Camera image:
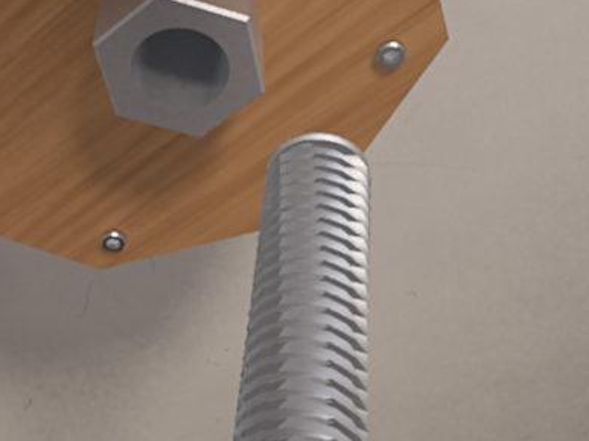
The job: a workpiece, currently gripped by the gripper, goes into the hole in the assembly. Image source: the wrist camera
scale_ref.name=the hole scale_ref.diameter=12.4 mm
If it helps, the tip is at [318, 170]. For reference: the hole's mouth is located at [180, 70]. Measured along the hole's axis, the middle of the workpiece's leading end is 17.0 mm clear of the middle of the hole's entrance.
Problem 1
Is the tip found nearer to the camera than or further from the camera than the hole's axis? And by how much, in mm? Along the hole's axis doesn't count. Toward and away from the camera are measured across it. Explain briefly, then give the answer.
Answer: Tip at [318, 170], hole at [180, 70]
Gap along the axis ≈ 17.0 mm
Pushed straight in, it lands at [310, 84]
Its miss has a component of 16.4 px further from the camera
Scale that way ≈ 6.56 px/mm
Offset = 16.4 / 6.56 = 2.5 mm
Answer: further, 2.5 mm
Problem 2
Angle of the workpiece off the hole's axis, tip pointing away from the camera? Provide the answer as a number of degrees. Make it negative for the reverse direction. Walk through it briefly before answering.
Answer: Tip at [318, 170]
30 mm back along its center line: [303, 381]
If it were straight, that would be at [340, 381]
The difference has a component of 0.9 px further from the camera
At about 6.85 px/mm, that's 0.9 / 6.85 = 0.1 mm
Its tail end leans asin(0.1 / 30) = 0° that way
Answer: 0
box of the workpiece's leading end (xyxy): [268, 130, 369, 207]
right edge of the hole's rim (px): [229, 69]
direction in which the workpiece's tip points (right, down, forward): [0.10, -0.66, 0.75]
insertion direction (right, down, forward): [-0.01, -0.66, 0.75]
